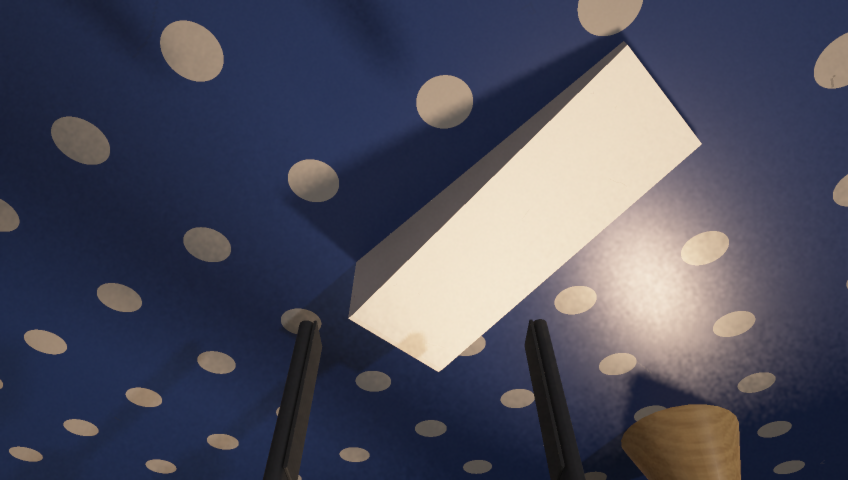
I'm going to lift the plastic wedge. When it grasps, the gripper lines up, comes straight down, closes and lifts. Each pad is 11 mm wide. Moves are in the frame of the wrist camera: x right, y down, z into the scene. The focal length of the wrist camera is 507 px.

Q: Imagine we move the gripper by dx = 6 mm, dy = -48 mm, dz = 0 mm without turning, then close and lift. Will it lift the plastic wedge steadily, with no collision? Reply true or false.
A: false

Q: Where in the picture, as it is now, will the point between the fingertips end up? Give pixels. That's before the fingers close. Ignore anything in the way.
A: [445, 148]

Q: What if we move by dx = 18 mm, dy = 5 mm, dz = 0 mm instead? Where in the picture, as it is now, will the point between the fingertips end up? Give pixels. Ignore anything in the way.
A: [491, 351]

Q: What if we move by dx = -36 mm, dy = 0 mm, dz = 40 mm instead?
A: [318, 311]

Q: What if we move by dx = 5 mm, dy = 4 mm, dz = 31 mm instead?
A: [438, 328]
